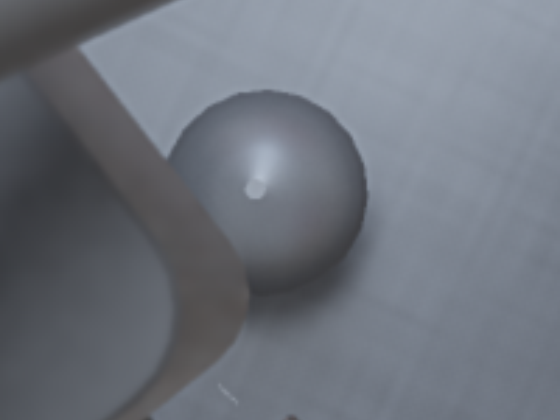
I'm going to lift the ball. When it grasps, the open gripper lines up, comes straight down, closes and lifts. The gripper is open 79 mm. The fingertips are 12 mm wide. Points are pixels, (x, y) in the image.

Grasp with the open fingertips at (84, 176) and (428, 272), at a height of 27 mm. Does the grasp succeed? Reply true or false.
true
